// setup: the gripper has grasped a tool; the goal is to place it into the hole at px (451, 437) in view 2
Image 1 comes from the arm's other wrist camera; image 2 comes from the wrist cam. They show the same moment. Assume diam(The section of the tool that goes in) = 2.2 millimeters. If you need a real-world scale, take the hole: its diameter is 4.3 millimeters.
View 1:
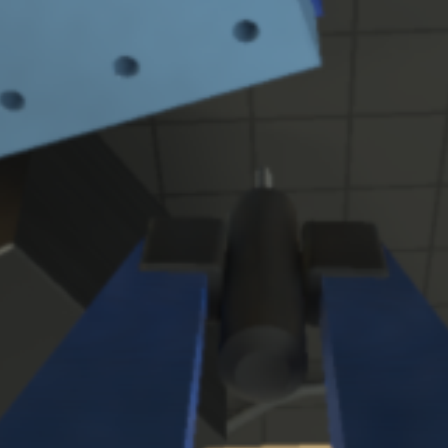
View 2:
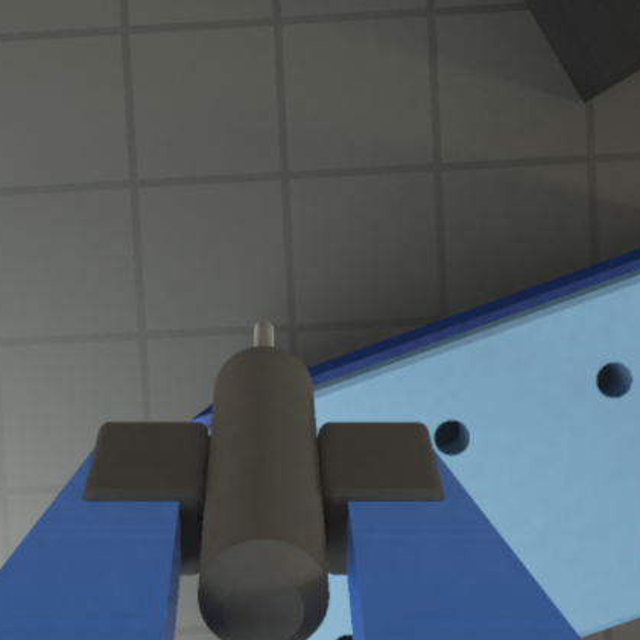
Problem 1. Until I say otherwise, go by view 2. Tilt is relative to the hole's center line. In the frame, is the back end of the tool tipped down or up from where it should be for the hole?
down
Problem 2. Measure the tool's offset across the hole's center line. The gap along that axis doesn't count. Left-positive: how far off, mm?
22 mm
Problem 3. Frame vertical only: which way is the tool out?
Toward the top
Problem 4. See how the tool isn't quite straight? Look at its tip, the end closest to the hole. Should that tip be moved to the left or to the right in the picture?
Right
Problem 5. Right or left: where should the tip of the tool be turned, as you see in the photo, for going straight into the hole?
right
